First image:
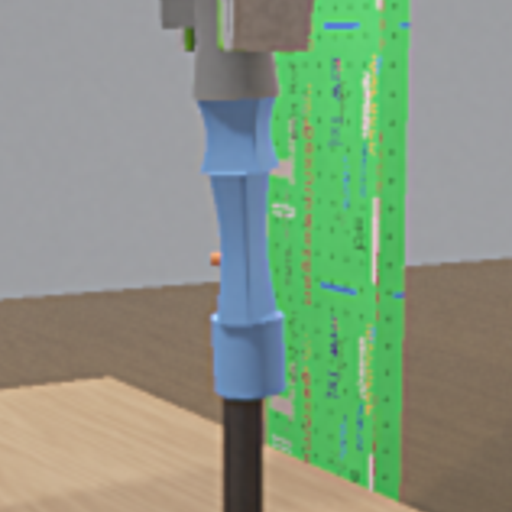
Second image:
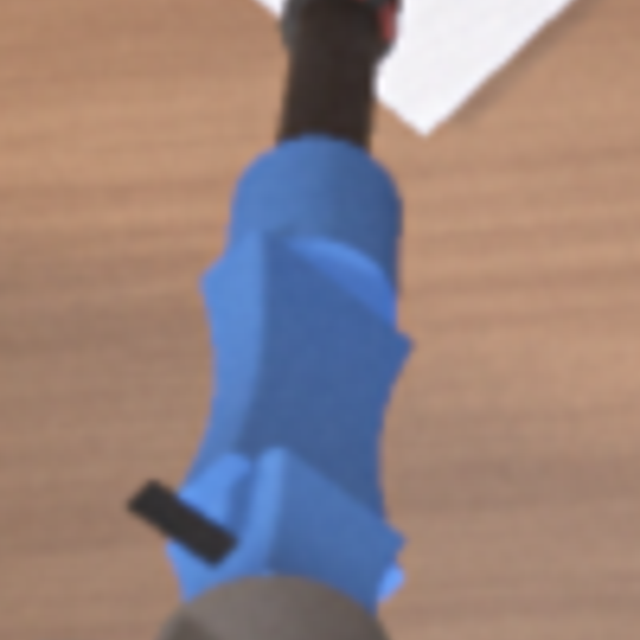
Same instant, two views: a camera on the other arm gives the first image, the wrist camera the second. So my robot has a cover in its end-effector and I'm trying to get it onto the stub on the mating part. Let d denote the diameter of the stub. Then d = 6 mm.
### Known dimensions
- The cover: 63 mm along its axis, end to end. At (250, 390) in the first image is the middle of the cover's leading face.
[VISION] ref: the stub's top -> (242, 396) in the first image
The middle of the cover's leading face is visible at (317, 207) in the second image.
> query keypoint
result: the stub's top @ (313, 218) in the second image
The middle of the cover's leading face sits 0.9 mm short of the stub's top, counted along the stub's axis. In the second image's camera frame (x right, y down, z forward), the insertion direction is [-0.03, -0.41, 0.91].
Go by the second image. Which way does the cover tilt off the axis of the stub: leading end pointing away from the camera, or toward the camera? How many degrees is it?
Toward, 3.0 deg

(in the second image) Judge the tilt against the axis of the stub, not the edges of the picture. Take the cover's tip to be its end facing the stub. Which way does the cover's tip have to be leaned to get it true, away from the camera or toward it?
Away

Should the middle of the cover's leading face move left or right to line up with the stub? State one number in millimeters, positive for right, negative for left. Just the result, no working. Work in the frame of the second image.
-0.2

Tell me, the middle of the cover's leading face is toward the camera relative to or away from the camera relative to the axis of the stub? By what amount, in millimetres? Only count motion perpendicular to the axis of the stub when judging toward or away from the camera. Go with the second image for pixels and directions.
Toward, 1.2 mm

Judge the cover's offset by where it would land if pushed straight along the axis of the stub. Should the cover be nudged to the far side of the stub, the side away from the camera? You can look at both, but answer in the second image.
Yes
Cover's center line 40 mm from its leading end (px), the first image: (237, 105)
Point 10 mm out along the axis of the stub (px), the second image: (301, 306)
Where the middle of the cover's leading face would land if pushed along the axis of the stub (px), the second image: (318, 200)
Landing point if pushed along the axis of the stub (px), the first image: (251, 396)
